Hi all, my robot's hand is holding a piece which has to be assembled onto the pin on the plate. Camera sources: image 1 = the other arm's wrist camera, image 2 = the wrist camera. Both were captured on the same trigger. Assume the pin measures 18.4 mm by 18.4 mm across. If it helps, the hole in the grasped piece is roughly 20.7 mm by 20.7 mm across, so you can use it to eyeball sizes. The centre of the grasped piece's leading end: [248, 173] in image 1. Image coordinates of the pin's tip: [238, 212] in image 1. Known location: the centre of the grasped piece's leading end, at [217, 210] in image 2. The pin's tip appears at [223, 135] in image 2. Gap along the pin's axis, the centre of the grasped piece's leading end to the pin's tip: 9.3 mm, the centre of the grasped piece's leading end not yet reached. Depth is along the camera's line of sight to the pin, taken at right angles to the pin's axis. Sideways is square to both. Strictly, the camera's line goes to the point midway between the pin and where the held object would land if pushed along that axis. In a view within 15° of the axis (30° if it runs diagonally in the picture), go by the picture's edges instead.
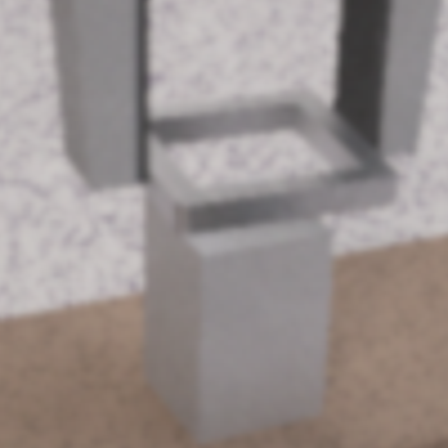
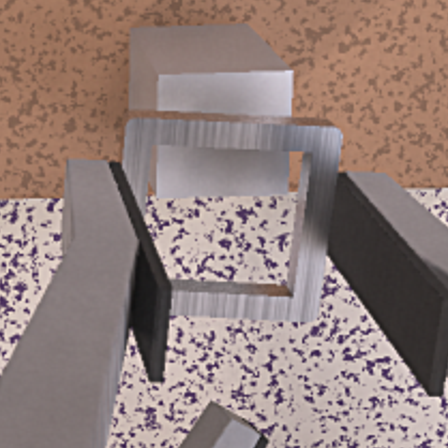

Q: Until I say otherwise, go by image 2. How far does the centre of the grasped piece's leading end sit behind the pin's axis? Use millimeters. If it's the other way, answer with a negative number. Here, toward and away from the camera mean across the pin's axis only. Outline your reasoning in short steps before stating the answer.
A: Image 2: leading end at [217, 210], pin at [223, 135]
Image 1: leading end at [248, 173], pin at [238, 212]
Let g be the gap along the axis, d the offset away from image 2's camera, and s the offset to the right in image 2
s ≈ -6.0 mm
In image 2 it looks 8.1 mm out along the axis: 0.37 g + 0.93 d + 0.04 s = 8.1
In image 1 it looks 4.9 mm out along the axis: 0.9 g - 0.24 d + 0.36 s = 4.9
Solving: g = 9.3 mm, d = 5.3 mm
Answer: +5.3
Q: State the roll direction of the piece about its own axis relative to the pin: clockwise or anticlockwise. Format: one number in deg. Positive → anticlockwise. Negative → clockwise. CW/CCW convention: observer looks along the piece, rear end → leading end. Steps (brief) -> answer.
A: Across its leading end, its midline runs from [113, 205] to [322, 216]
Matched to the pin, that would run from [113, 213] to [322, 208]
So it's rolled about 4° clockwise
Answer: -4
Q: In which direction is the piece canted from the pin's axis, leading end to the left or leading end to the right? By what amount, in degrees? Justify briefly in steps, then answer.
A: Leading end at [217, 210]
10 mm back along its center line: [232, 239]
If it were straight, that would be at [233, 239]
The difference has a component of 0.7 px to the left
At about 7.91 px/mm, that's 0.7 / 7.91 = 0.1 mm
Its rear end leans asin(0.1 / 10) = 1° that way, so its leading end points to the right
Answer: 1° right
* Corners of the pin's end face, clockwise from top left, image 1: [143, 194], [270, 174], [334, 231], [202, 255]
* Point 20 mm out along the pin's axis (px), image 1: [243, 66]
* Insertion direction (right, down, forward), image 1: [-0.07, 0.86, 0.51]
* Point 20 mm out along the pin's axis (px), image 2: [256, 185]
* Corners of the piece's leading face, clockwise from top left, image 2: [122, 108], [335, 118], [309, 310], [105, 299]
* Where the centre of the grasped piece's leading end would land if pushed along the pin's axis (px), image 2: [204, 186]
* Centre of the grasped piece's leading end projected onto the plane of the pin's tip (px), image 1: [246, 241]
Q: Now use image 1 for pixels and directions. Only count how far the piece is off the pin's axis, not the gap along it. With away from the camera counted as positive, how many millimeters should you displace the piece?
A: 8.0 mm
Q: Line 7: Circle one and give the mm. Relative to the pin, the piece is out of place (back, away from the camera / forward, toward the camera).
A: Forward, toward the camera, 8.0 mm
